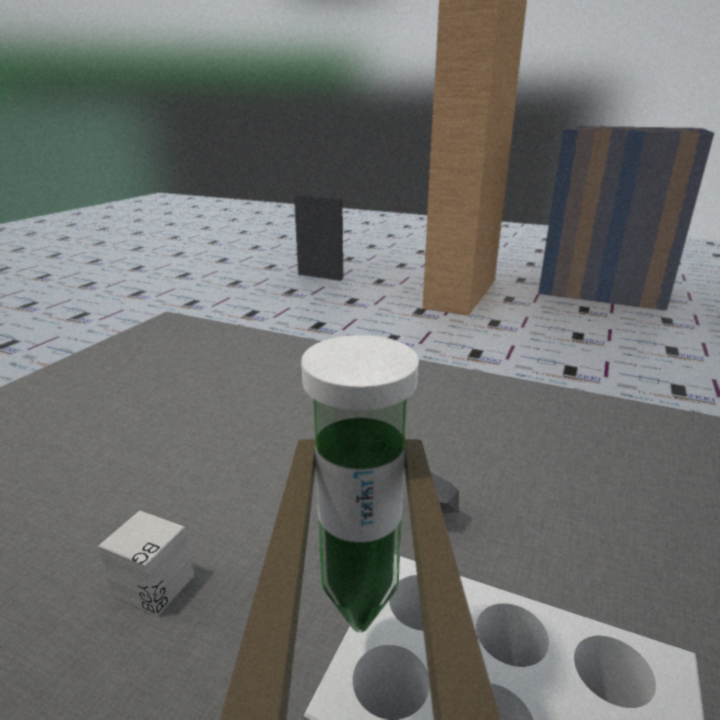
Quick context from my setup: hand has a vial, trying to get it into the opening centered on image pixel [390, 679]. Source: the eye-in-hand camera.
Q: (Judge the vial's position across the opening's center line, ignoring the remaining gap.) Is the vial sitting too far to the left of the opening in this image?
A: Yes
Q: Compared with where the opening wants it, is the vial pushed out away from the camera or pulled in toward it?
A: Pushed out
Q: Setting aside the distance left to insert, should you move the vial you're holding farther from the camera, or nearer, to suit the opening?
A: Nearer
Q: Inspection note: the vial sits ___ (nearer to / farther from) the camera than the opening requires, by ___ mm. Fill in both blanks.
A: Farther from, 12.0 mm
